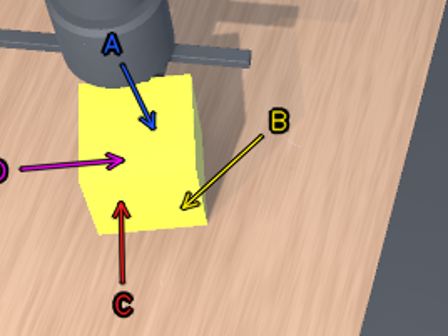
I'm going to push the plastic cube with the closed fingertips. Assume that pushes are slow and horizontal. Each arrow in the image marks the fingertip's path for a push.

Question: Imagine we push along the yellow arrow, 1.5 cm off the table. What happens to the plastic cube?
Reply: It slides, and turns clockwise by about 25° (seen from above).
